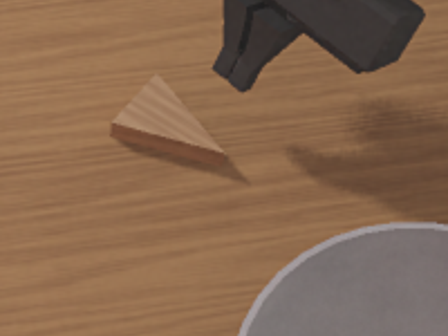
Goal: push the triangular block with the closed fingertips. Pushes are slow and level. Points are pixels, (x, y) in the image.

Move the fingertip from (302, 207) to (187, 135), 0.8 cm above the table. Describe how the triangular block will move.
It slides along with almost no turn.
